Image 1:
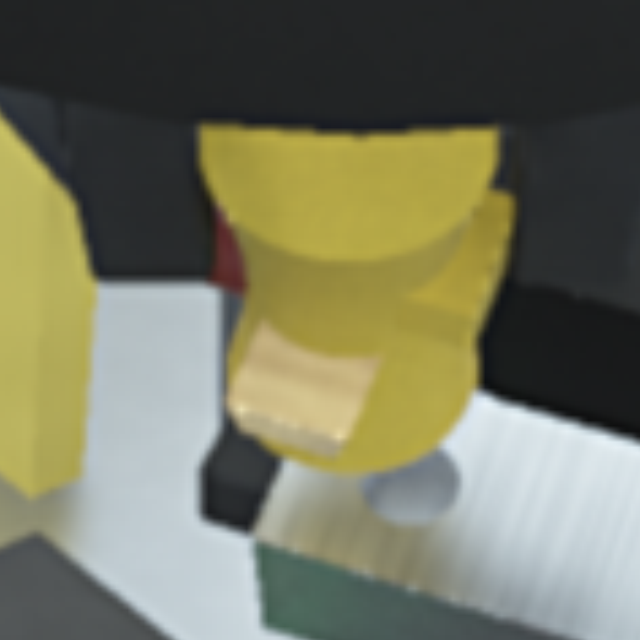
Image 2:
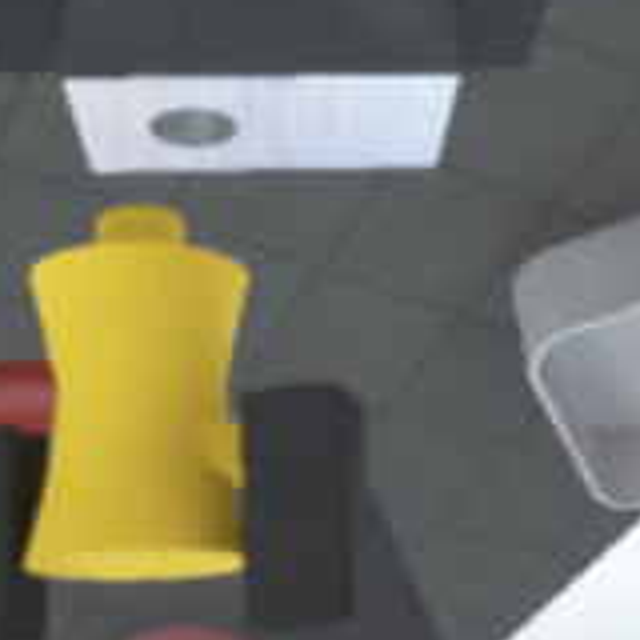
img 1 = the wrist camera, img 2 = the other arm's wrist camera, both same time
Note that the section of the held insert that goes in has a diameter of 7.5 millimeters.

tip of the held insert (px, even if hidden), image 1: [353, 407]
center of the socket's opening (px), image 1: [410, 480]
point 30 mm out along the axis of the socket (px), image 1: [418, 243]
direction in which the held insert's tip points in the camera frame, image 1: [-0.04, 0.43, 0.90]
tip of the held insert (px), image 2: [140, 220]
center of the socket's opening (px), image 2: [193, 128]
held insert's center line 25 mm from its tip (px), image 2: [140, 506]
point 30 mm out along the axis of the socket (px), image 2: [197, 462]
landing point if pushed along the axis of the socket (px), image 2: [140, 130]
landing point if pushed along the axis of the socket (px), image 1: [354, 466]
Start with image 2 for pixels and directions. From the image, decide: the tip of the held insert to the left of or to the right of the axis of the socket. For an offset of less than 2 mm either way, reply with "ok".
left
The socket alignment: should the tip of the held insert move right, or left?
right
